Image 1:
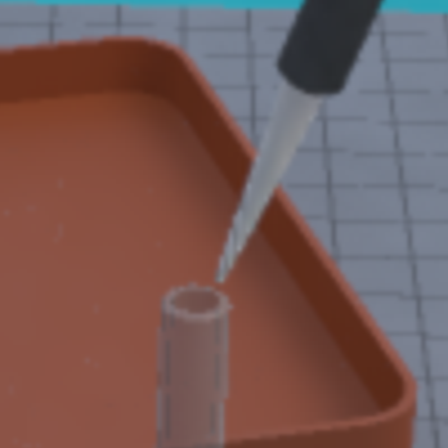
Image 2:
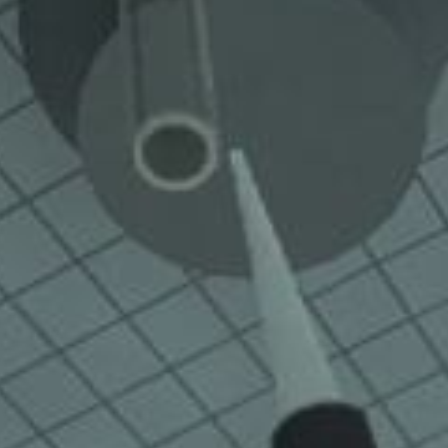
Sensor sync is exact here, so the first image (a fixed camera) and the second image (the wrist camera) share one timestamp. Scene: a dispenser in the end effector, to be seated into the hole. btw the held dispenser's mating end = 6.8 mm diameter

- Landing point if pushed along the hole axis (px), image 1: (218, 282)

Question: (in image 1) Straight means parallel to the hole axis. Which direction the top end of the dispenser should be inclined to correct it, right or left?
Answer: It should be inclined to the left.

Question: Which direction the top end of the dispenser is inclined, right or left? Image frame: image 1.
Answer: It is inclined to the right.
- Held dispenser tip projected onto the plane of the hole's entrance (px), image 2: (235, 152)
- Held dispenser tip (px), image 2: (236, 154)
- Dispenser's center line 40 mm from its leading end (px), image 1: (317, 58)

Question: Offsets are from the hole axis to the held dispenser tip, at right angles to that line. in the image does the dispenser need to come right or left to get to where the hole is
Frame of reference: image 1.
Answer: left
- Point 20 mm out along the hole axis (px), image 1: (200, 184)
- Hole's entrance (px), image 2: (174, 153)
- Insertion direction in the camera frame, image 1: [0.02, 0.88, 0.48]

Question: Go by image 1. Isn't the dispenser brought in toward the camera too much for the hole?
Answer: No

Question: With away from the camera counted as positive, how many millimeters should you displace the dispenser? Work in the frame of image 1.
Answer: -6.0 mm
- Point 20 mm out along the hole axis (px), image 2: (185, 263)
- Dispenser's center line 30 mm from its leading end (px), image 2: (302, 375)
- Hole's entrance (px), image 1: (195, 301)
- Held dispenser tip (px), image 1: (218, 280)

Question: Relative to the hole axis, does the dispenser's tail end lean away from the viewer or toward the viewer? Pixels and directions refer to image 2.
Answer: Away

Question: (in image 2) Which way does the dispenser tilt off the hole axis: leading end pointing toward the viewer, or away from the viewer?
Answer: Toward
